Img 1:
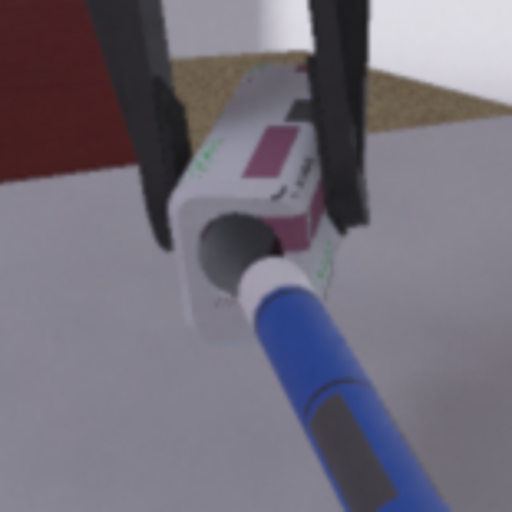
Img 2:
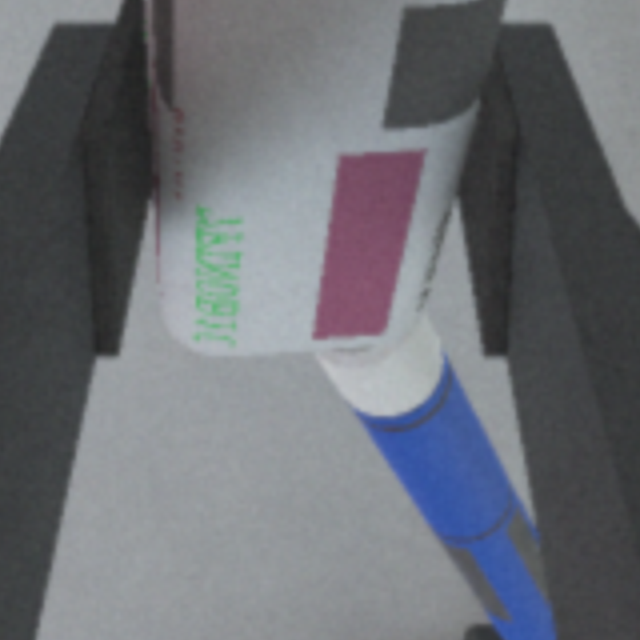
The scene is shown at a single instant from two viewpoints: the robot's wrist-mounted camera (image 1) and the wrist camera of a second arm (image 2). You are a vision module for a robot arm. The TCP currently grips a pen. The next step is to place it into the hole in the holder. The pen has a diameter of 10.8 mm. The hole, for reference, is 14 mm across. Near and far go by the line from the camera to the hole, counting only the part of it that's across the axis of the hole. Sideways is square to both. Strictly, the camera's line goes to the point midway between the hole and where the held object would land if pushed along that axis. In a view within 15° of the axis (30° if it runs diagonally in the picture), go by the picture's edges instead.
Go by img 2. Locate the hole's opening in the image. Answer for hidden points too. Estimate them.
(286, 241)

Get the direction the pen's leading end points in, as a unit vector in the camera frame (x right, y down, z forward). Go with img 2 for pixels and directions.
[-0.28, -0.54, -0.80]

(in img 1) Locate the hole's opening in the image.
(240, 256)

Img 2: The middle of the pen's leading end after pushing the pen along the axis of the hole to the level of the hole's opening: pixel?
(370, 235)

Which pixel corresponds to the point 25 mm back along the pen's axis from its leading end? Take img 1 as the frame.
(308, 353)

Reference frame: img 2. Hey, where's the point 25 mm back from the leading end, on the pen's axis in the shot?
(419, 416)

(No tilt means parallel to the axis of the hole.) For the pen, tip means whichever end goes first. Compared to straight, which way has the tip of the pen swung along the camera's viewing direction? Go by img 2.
Toward the camera

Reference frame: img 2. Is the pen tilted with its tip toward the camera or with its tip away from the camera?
It's tilted 3° with its tip toward the camera.

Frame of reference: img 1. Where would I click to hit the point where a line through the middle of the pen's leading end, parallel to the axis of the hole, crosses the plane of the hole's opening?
(285, 257)

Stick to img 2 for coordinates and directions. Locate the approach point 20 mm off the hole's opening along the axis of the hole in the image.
(274, 348)

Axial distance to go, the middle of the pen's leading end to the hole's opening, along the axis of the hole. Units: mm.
13 mm

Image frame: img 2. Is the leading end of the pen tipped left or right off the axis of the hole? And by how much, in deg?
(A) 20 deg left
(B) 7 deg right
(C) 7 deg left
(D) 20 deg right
A

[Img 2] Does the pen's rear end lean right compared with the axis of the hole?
Yes

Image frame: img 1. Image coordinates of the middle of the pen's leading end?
(273, 290)

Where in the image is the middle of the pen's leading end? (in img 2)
(356, 309)

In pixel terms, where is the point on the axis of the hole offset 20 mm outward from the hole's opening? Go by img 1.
(217, 307)

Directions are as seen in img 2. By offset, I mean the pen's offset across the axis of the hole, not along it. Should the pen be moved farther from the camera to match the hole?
No

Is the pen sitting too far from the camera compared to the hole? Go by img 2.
Yes

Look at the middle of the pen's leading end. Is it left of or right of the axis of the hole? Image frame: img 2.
Right

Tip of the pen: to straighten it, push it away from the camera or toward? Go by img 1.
Toward

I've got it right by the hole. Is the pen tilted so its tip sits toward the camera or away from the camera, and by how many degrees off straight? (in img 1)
Tip away from the camera, 11°

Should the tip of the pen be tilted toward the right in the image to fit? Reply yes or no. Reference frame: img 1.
yes
